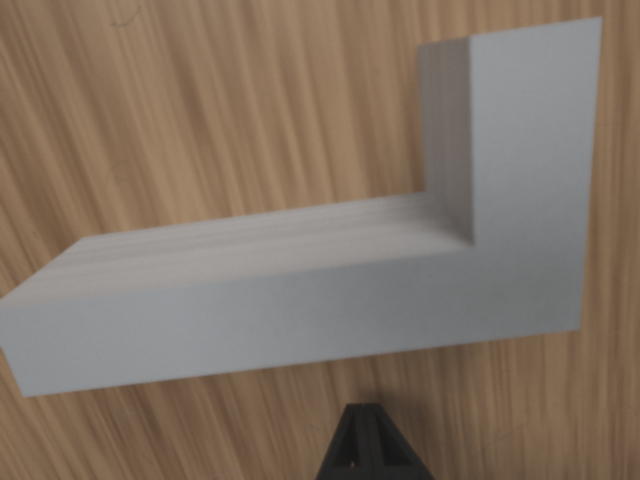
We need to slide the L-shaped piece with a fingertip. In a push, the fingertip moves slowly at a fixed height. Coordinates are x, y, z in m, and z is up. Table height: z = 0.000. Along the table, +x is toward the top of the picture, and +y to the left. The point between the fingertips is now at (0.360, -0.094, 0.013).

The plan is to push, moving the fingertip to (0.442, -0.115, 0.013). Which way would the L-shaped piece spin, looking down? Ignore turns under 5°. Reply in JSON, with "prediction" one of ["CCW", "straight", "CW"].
{"prediction": "CCW"}
